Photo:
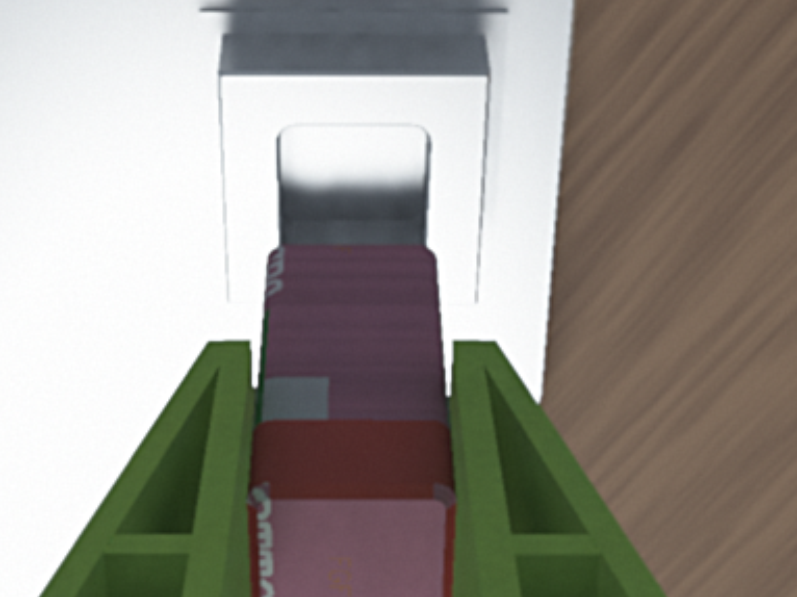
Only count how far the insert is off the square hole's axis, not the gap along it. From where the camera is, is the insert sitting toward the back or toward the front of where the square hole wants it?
front
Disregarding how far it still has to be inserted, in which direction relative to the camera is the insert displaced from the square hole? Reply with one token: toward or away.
toward
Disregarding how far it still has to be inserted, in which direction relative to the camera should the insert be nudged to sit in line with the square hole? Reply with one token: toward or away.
away
